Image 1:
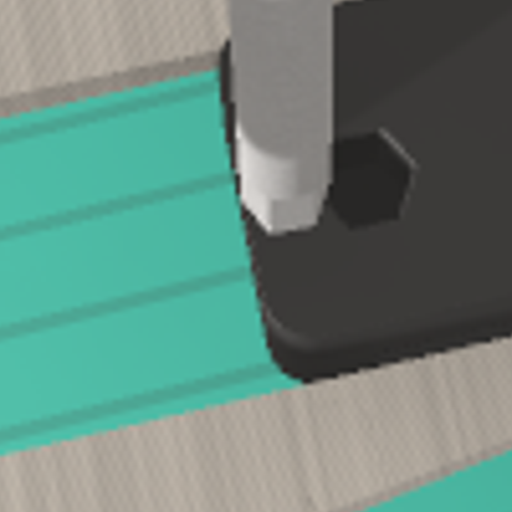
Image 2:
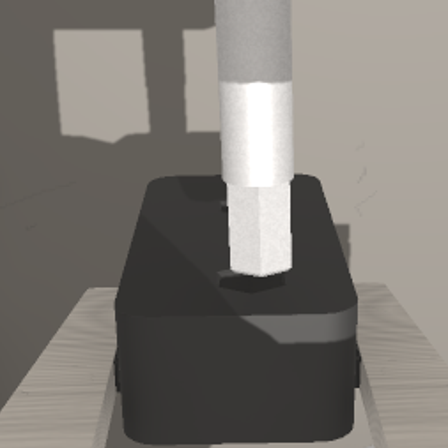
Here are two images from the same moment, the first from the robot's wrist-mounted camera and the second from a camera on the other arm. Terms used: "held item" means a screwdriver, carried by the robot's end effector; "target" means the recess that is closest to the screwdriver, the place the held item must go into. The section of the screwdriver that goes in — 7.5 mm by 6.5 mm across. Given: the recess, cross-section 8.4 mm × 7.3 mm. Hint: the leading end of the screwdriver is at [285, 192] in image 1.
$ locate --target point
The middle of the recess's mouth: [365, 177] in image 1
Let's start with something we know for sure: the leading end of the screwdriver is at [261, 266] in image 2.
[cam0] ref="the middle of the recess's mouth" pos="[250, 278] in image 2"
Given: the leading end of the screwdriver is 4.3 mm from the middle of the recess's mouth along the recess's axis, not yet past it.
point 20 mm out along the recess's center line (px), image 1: [367, 101]
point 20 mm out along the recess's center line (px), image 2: [248, 109]
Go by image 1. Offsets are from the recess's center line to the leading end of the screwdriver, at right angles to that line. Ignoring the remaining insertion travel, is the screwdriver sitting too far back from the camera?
No.
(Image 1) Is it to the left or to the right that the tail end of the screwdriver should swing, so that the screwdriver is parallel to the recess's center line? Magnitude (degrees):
0°
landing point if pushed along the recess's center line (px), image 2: [261, 302]
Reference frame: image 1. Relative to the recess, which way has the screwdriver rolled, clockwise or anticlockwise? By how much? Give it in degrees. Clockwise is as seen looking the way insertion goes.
clockwise, 1°
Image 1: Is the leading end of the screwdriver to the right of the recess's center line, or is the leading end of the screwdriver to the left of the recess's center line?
left
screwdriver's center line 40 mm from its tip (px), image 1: [281, 13]
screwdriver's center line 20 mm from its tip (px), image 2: [255, 81]
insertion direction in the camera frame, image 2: [0.02, 0.93, 0.38]
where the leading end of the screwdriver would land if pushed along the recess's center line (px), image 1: [286, 207]
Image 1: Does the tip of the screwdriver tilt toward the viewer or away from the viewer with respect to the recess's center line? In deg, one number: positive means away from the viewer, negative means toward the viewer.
-1
